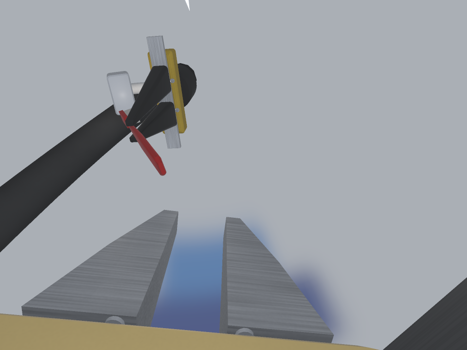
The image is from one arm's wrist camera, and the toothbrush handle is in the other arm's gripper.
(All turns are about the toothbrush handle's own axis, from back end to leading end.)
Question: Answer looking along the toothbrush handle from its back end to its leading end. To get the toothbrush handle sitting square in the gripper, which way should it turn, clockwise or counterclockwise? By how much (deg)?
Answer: counterclockwise, 8.8°
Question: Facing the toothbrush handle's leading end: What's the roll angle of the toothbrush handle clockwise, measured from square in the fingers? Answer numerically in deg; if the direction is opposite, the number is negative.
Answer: -8.8
